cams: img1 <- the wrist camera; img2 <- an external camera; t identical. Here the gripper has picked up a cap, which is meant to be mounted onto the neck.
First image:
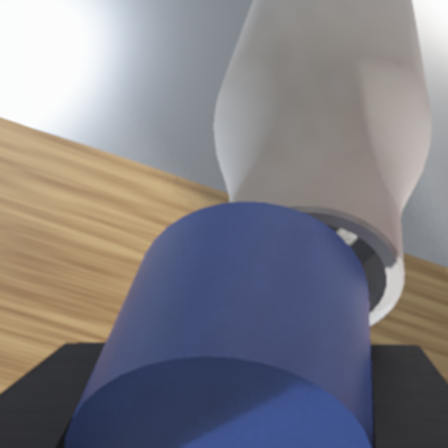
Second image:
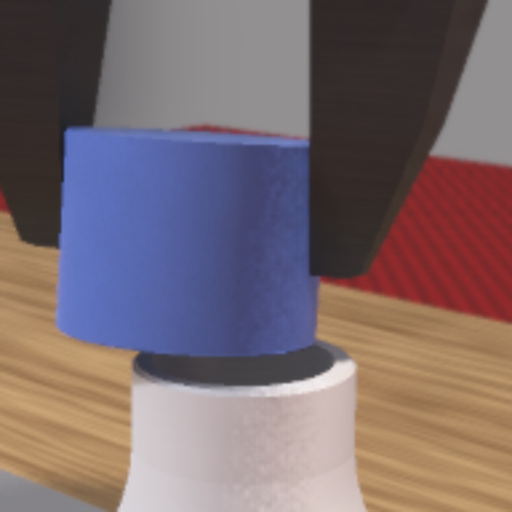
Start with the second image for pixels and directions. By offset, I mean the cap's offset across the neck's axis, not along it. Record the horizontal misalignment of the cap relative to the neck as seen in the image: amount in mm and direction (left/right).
9.1 mm left
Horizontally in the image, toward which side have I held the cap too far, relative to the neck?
The left.
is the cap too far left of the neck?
yes
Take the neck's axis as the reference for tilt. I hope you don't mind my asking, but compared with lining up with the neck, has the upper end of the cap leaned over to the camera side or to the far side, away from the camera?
Far side
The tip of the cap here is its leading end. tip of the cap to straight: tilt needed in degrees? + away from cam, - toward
+6°
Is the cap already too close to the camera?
No
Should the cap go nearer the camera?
Yes
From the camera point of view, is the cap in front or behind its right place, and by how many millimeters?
Behind, 3.1 mm
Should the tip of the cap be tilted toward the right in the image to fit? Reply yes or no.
yes
